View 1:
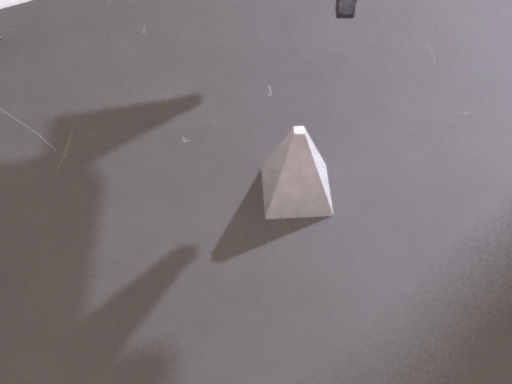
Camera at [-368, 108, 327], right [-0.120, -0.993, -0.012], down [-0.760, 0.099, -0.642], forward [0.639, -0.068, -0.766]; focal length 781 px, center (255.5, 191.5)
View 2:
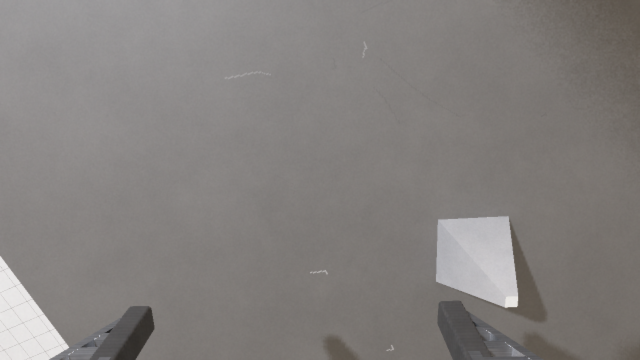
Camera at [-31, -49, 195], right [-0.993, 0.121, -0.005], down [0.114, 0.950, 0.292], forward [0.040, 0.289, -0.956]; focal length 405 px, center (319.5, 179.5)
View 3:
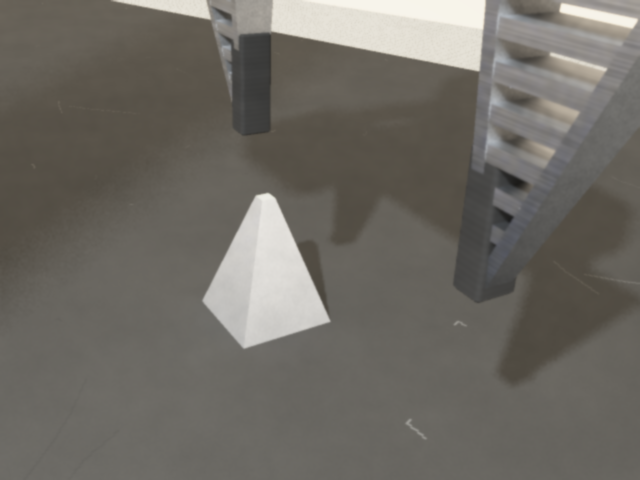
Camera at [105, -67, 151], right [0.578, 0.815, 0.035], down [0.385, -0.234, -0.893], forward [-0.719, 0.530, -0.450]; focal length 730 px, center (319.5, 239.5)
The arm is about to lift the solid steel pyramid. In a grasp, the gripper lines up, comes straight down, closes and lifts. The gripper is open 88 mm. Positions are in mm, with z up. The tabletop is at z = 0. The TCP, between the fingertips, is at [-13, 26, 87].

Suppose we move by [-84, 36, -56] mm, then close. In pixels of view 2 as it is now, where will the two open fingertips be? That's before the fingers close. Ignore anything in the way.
[399, 291] and [591, 287]

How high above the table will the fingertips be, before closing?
31 mm

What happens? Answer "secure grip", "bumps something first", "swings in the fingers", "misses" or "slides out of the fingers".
secure grip
